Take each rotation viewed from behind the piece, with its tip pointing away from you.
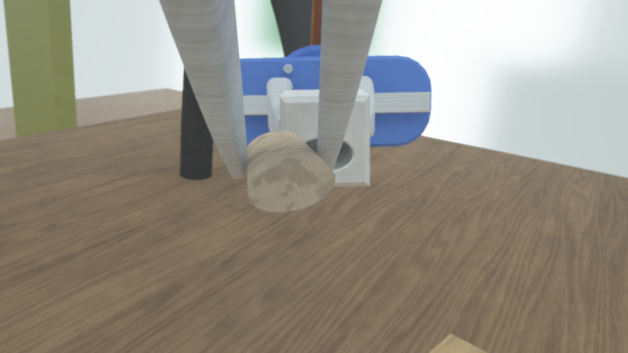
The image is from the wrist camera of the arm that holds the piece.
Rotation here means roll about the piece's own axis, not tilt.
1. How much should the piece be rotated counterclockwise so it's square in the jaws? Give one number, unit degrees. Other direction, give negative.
-15

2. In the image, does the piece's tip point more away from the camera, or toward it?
away
